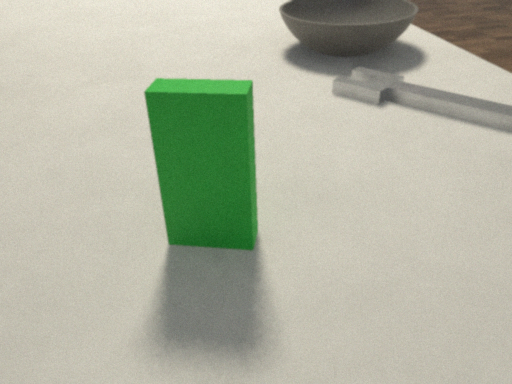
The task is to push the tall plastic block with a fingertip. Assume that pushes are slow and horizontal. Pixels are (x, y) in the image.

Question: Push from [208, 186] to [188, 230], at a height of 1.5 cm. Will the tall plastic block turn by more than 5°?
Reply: Yes
